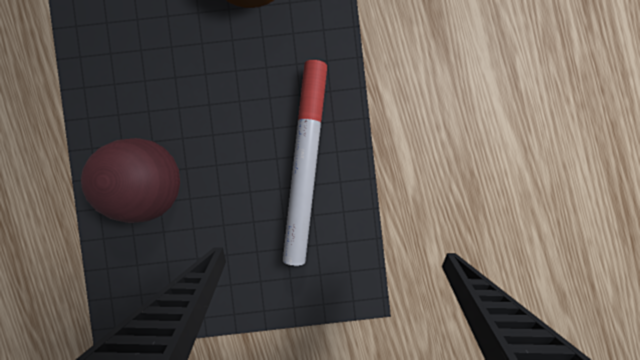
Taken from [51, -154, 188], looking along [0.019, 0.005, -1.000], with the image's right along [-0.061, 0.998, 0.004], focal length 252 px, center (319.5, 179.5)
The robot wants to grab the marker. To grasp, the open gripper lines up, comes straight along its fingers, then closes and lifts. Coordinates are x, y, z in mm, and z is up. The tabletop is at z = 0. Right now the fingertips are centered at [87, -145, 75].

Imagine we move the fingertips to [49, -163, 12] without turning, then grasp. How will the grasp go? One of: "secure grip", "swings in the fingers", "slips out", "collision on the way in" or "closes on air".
secure grip

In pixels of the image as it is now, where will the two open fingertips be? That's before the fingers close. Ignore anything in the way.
[235, 169] and [377, 173]

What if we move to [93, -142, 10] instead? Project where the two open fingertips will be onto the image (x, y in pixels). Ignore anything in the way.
[261, 234] and [401, 237]

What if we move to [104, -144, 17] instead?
[255, 252] and [401, 256]

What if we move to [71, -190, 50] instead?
[160, 205] and [342, 209]

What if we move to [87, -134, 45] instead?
[262, 238] and [437, 242]
